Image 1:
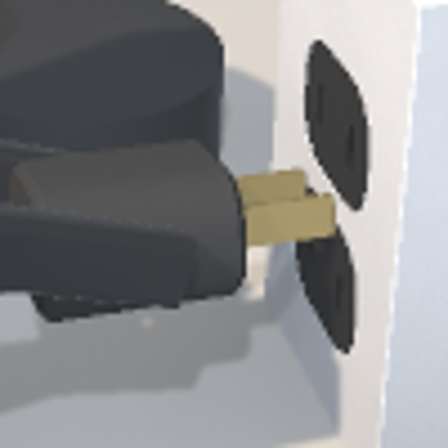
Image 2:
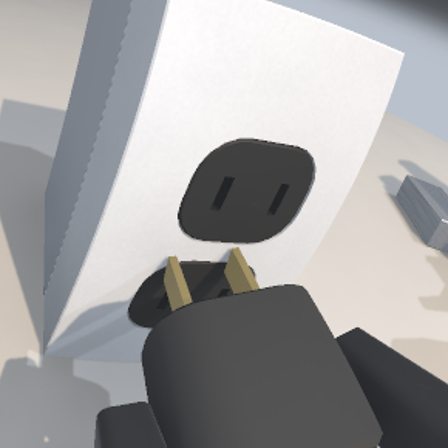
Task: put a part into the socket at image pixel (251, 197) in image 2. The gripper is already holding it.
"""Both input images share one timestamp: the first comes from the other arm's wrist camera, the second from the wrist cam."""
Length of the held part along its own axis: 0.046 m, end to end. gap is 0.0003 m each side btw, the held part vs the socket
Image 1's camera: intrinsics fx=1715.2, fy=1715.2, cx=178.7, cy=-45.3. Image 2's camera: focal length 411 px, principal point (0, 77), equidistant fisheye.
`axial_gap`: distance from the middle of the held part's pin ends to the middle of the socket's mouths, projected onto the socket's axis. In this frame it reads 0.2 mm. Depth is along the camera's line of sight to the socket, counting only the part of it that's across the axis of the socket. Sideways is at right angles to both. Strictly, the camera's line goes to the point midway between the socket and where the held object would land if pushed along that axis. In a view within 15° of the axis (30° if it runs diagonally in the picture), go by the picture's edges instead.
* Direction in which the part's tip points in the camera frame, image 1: [0.96, -0.09, 0.26]
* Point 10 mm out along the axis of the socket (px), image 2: (275, 232)
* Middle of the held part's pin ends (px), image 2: (200, 263)
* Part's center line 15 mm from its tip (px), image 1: (227, 213)
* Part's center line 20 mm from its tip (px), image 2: (233, 346)
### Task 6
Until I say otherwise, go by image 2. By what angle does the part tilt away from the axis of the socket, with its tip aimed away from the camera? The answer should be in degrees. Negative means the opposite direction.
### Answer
0
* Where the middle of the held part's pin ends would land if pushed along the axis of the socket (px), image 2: (200, 262)
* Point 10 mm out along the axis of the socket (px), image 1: (271, 133)
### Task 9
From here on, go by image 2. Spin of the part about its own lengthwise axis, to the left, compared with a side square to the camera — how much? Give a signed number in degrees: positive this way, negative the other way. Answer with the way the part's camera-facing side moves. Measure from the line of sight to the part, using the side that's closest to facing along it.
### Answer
-27
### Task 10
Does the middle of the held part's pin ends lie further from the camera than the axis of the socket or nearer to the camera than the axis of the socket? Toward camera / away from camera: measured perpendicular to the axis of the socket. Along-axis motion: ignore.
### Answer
Further
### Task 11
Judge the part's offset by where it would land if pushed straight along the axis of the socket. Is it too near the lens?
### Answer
No
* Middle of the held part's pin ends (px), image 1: (319, 200)
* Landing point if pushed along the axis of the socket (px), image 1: (320, 200)
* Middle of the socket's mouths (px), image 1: (334, 124)
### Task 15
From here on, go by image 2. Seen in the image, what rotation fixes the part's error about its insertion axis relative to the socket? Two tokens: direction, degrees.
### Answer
clockwise 14
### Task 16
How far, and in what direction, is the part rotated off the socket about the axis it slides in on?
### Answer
14 degrees counterclockwise
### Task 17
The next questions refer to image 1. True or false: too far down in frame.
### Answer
True
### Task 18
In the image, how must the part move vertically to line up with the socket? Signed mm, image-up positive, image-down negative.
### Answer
+11.0 mm
